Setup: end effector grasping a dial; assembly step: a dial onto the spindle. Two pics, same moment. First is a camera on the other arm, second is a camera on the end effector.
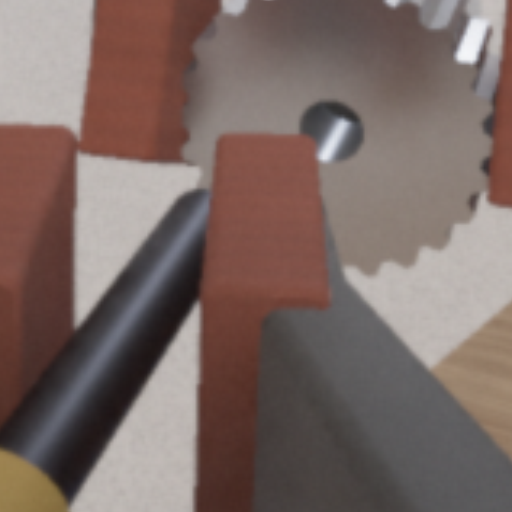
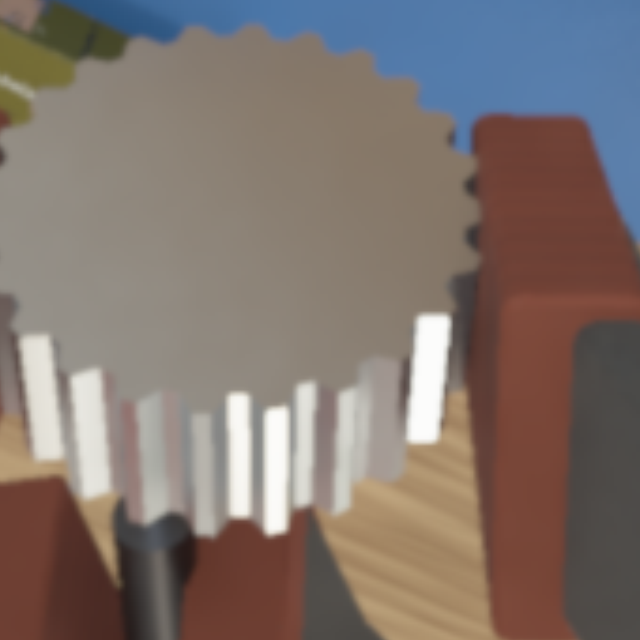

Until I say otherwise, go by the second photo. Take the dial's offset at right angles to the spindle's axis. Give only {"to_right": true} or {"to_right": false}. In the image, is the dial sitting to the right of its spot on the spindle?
{"to_right": true}
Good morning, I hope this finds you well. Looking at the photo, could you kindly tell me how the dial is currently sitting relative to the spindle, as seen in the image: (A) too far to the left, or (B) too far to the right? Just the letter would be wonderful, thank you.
B
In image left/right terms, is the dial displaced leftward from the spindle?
No
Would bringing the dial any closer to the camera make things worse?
Yes
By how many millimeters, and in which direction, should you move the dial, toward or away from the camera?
2.5 mm away from the camera
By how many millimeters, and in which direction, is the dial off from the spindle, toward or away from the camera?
2.5 mm toward the camera
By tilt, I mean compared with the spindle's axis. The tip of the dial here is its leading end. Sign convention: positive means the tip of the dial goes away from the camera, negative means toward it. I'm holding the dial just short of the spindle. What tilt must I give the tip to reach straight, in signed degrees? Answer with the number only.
-4
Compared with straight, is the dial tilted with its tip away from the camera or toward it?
It's tilted with its tip away from the camera.
